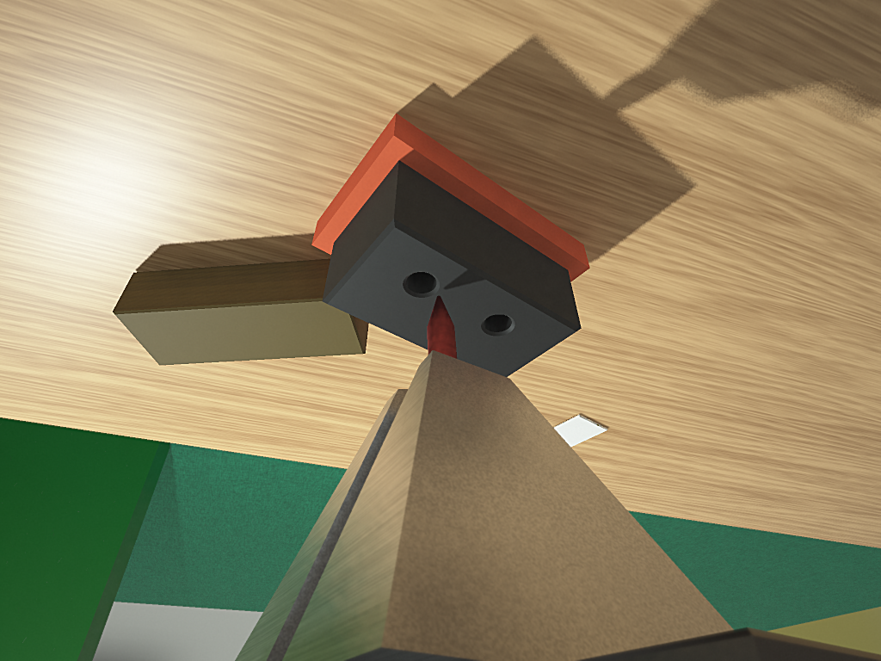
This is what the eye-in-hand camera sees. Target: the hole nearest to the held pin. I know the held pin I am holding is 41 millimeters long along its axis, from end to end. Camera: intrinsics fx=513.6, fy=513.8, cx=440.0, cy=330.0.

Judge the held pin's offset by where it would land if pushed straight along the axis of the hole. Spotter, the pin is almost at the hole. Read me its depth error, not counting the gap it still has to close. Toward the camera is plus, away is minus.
-2 mm

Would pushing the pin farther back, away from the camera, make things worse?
Yes

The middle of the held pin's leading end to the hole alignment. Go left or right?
Left

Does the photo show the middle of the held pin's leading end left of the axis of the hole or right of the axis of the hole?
Right

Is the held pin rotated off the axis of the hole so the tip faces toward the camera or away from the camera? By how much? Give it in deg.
Toward, 2°

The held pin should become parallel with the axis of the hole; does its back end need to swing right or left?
Left

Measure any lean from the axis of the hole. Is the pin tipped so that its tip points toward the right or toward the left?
Its tip points toward the left.
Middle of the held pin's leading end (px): (438, 296)
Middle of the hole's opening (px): (421, 285)
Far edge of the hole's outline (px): (421, 295)
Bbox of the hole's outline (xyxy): [405, 274, 436, 295]
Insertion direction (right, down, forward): [0.00, -0.77, 0.64]
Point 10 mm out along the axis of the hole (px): (420, 318)
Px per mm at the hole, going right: 4.5
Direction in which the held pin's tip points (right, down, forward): [-0.05, -0.79, 0.61]
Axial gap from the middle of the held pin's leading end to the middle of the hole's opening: 2 mm
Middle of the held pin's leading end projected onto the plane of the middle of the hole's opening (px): (438, 291)
